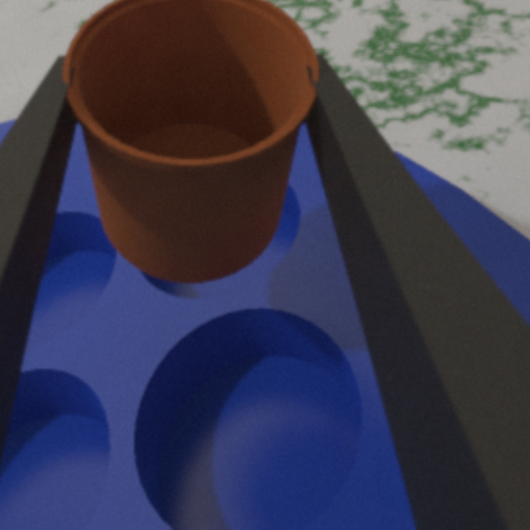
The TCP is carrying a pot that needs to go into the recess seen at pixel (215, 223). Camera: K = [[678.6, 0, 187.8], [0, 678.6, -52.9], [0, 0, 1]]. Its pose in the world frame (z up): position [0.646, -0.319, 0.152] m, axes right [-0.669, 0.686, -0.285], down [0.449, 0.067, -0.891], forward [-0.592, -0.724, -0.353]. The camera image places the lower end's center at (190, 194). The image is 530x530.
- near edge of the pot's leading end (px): (214, 280)
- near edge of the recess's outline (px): (240, 289)
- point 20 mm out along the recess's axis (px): (194, 164)
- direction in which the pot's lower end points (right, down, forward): [0.00, 0.82, 0.57]
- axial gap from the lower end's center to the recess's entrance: 32 mm
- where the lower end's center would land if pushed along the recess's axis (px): (229, 300)
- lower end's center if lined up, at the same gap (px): (180, 127)
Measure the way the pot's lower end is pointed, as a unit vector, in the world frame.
[0.03, -0.36, -0.93]
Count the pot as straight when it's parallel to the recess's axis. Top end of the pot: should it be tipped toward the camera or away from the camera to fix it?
away
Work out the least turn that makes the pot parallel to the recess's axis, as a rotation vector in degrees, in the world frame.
[21, 2, 0]
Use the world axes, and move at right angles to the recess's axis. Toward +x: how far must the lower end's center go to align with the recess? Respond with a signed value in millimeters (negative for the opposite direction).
-16
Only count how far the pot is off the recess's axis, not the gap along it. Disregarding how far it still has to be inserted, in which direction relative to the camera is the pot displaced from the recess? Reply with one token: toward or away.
toward
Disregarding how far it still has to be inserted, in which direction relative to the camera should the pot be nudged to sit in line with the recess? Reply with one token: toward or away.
away
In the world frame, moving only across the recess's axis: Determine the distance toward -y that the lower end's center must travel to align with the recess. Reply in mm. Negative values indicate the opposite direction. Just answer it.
+19
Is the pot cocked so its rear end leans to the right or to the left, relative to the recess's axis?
right
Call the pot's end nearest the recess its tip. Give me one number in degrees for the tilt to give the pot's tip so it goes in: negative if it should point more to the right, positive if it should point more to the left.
-13°
